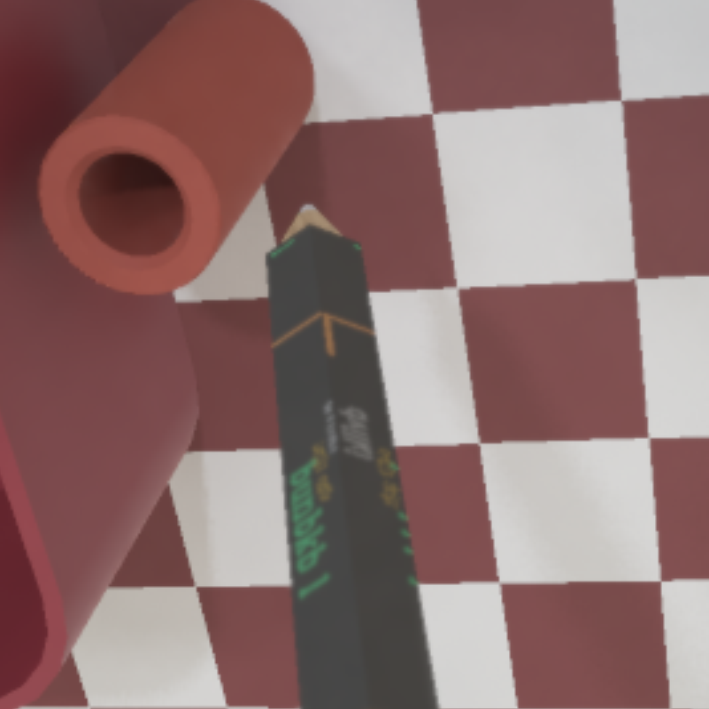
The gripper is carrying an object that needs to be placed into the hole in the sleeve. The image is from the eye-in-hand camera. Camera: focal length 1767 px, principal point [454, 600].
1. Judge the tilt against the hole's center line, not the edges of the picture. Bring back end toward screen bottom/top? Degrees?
Toward screen top, 2°
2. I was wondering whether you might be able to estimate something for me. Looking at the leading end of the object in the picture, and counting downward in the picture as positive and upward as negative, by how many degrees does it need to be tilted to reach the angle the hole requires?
+2°
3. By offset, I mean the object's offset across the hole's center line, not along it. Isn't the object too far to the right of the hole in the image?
Yes
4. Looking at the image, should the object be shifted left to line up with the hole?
Yes
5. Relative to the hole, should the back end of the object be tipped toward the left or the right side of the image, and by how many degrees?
Toward the left side, 17 degrees
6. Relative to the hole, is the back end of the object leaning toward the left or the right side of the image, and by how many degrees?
Toward the right side, 17 degrees
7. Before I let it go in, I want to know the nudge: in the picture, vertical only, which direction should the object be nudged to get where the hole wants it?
Down
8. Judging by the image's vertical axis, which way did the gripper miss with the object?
Up
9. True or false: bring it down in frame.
True
